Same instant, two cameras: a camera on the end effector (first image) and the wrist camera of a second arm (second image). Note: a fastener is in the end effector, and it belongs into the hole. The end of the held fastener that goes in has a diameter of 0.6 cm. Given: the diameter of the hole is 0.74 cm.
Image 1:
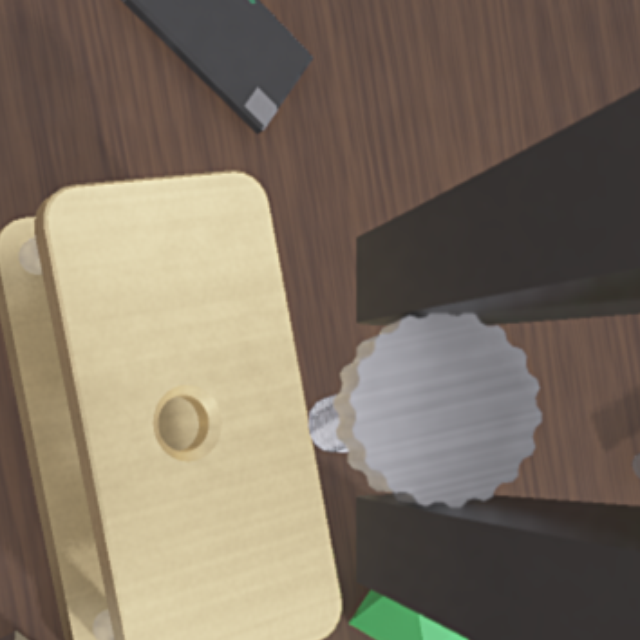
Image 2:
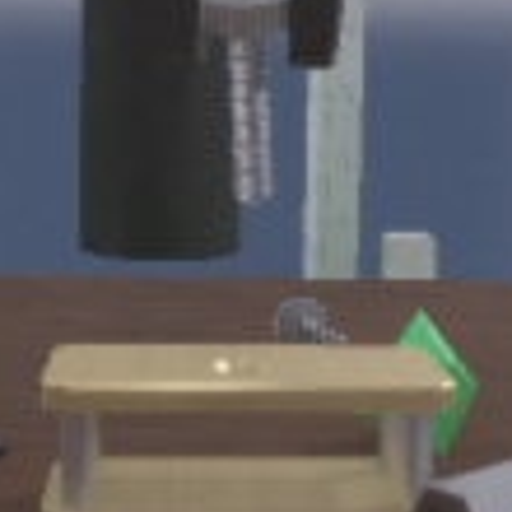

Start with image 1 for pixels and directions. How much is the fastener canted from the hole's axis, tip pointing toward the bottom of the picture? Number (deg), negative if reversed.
2
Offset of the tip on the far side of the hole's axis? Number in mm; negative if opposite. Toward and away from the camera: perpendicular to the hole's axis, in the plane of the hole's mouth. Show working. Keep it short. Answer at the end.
Image 1: tip at (334,424), hole at (188,423)
Image 2: tip at (254,196), hole at (242,366)
Let g be the gap along the axis, d the offset away from image 1's camera, and s the offset downward in image 1
s ≈ 1.0 mm
In image 1 it looks 15.4 mm out along the axis: 0.45 g + 0.89 d - 0.01 s = 15.4
In image 2 it looks 27.5 mm out along the axis: 0.98 g + 0.21 d - 0.02 s = 27.5
Solving: g = 27.3 mm, d = 3.5 mm
=> 3.5
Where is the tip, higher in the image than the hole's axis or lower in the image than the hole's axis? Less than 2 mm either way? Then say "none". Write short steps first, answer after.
Tip at (334,424), hole at (188,423)
Gap along the axis ≈ 27.4 mm
Pushed straight in, it lands at (213,429)
Its miss has a component of 7.9 px toward the bottom of the picture
Scale that way ≈ 7.77 px/mm
Offset = 7.9 / 7.77 = 1.0 mm
=> none
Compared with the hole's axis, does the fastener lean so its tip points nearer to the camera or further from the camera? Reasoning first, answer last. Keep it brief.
Tip at (334,424)
30 mm back along its center line: (426,411)
If it were straight, that would be at (549,415)
The difference has a component of 103.6 px nearer to the camera
At about 9.63 px/mm, that's 103.6 / 9.63 = 10.8 mm
Its tail end leans asin(10.8 / 30) = 21° that way, so its tip points further from the camera
=> further
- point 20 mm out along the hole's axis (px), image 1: (268,418)
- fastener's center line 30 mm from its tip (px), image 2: (246,20)
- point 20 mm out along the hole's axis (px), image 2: (244,244)
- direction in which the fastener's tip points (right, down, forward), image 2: [0.03, 0.89, 0.46]
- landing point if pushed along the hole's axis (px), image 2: (250,362)
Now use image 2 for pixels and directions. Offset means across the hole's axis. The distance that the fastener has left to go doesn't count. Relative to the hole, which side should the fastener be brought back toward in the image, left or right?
Left
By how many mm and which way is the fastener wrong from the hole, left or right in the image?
1.3 mm right
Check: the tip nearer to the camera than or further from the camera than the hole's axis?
further
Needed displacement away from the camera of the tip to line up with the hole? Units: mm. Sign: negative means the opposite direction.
-3.5
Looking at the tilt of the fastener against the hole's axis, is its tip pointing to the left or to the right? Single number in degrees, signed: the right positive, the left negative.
3
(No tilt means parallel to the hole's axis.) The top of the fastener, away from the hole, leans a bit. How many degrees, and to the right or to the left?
3° to the left
